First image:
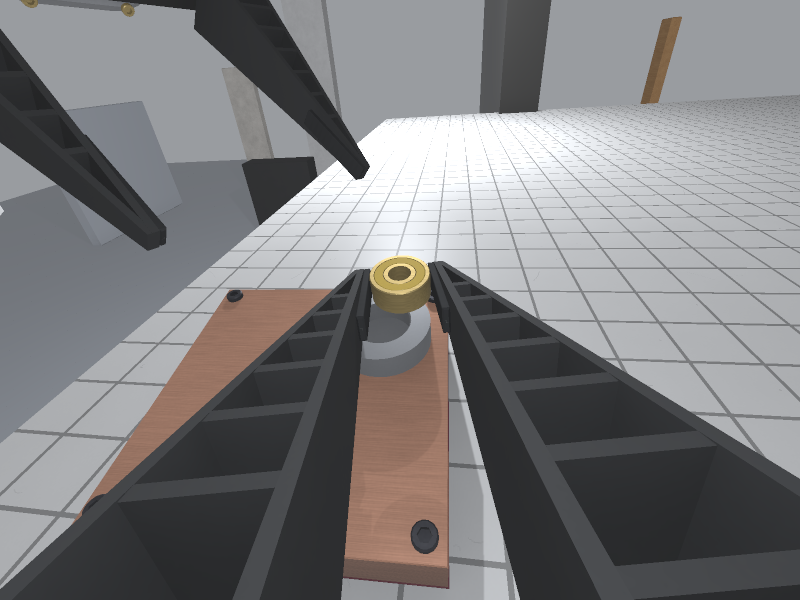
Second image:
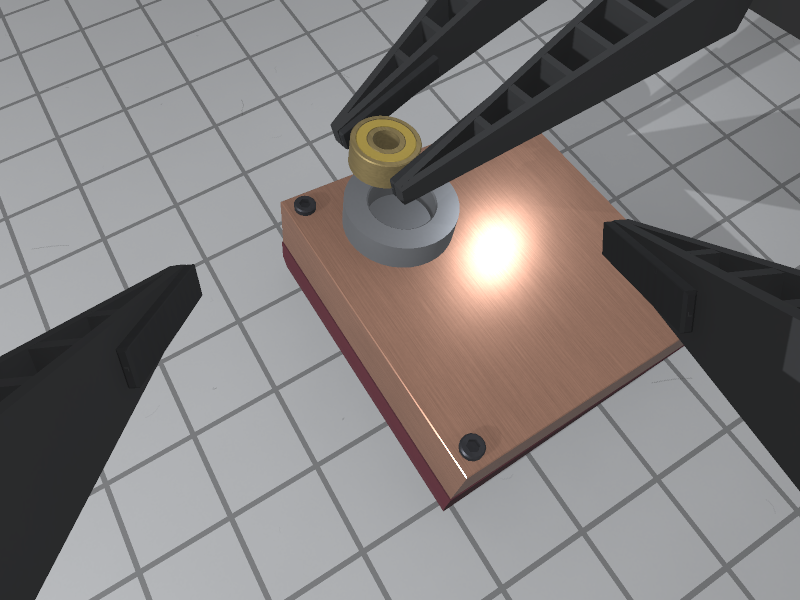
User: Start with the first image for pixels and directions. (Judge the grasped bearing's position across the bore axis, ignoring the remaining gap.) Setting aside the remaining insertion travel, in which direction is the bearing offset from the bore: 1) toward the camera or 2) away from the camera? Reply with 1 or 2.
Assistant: 2
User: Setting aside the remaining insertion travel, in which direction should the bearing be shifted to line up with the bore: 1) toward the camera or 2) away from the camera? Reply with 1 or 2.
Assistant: 1
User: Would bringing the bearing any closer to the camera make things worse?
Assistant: No
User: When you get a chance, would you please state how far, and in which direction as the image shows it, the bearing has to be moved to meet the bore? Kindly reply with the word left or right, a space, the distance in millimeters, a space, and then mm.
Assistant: left 8 mm
